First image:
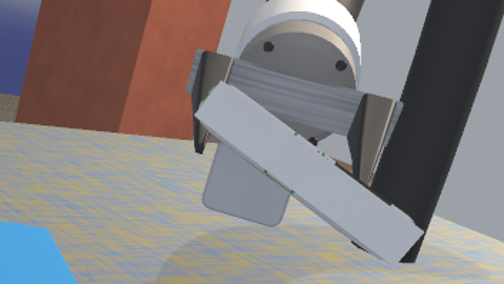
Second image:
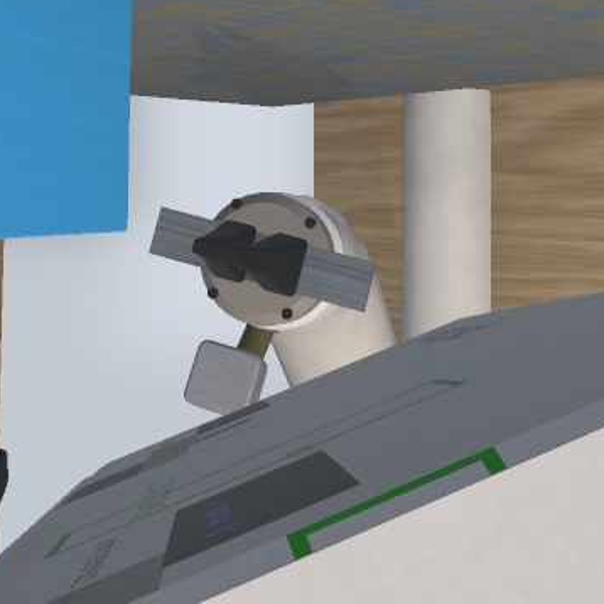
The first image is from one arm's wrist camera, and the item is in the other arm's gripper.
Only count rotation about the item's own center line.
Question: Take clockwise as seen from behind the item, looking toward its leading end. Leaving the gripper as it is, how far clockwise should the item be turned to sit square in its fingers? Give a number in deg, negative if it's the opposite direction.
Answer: 21

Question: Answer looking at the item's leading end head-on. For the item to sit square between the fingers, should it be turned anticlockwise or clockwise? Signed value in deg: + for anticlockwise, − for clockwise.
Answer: 21

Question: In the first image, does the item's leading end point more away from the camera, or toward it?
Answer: toward
